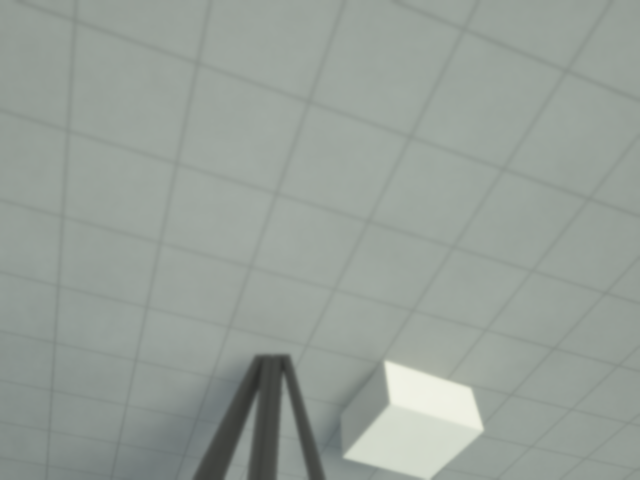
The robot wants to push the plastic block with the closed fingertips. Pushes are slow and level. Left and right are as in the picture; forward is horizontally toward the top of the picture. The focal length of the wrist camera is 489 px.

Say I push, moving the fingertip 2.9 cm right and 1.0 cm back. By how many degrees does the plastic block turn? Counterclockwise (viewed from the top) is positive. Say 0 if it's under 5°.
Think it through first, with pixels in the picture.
The push goes from [273, 362] to [415, 394].
In the picture, it goes mostly right.
The center of mass is at [407, 422].
The push's line passes above the center of mass.
Pushing right, above the center of mass, turns it clockwise.
Answer: -36
